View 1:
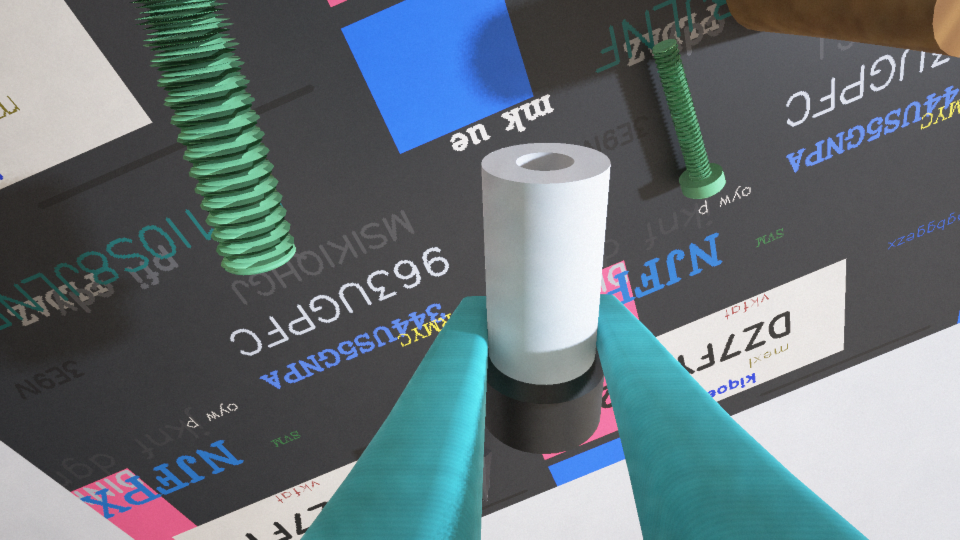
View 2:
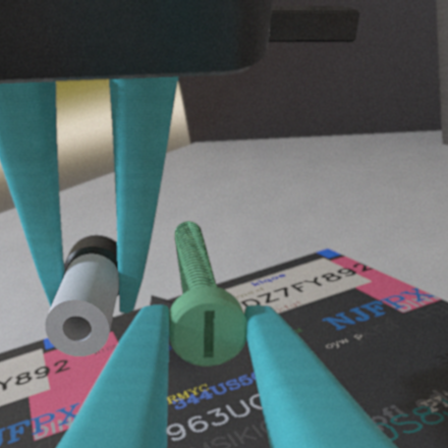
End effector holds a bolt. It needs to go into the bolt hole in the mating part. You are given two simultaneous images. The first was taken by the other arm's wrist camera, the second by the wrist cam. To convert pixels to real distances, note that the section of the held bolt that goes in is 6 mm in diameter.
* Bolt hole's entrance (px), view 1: [545, 161]
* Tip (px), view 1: [260, 259]
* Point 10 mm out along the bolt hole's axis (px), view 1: [546, 73]
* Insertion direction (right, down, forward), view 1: [0.04, 0.87, 0.48]
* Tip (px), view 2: [187, 233]
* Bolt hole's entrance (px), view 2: [77, 328]
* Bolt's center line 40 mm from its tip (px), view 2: [207, 326]
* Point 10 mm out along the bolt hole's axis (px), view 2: [69, 351]
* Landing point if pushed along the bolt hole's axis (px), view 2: [187, 233]
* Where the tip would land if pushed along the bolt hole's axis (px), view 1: [261, 262]
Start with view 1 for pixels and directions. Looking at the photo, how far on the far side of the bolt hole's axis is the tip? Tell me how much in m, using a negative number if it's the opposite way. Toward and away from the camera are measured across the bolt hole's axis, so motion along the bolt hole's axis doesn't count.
-0.020
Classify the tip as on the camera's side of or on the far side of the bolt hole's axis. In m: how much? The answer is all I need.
Camera's side, 0.020 m
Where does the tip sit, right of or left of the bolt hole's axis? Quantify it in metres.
Left, 0.028 m
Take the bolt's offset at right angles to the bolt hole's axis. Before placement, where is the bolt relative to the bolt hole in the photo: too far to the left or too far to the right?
It's too far to the left.
